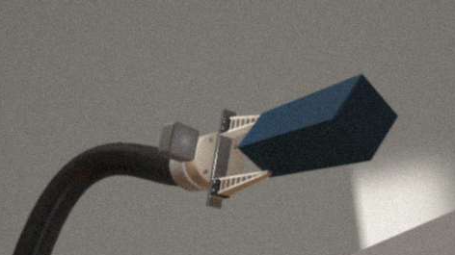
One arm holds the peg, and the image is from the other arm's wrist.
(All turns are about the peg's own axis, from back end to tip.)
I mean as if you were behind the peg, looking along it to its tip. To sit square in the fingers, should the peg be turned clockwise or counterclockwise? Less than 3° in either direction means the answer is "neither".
clockwise

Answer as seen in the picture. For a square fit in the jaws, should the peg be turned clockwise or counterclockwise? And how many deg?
counterclockwise, 27°

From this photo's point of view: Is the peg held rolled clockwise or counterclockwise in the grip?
clockwise
